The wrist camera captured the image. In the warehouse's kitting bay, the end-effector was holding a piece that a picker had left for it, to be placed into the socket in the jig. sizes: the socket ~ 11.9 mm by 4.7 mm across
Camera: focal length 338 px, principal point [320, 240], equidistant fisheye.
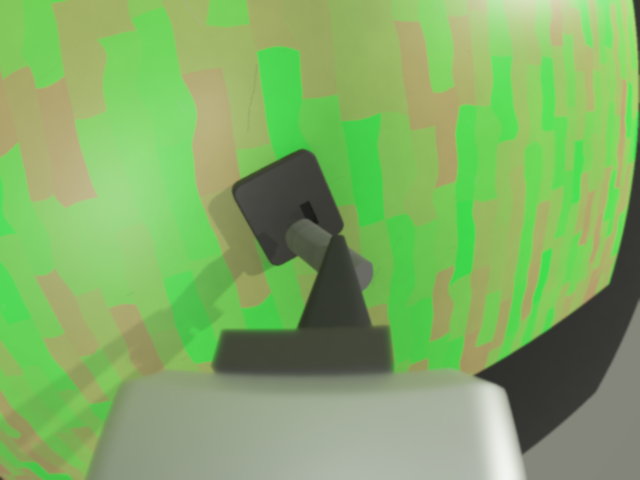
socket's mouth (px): [309, 214]
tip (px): [292, 229]
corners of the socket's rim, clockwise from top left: [299, 205], [308, 200], [319, 222], [309, 227]
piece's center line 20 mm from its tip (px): [321, 251]
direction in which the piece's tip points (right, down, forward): [-0.60, -0.43, 0.68]
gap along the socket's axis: 6.1 mm
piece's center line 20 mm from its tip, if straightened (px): [305, 248]
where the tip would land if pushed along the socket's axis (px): [289, 224]
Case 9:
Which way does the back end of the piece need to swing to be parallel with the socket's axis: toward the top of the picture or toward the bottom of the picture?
up
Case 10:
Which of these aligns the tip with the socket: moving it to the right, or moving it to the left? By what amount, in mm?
right, 9.3 mm
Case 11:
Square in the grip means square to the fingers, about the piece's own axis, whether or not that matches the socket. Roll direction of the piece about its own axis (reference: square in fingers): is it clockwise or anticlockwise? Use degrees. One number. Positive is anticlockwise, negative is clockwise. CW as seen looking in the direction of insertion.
4
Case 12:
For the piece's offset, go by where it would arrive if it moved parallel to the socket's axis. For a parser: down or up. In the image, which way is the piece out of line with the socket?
down
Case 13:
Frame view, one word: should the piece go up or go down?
up
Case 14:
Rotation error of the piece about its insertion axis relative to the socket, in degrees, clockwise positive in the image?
+6
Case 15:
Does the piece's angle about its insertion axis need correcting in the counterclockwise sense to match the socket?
Yes.
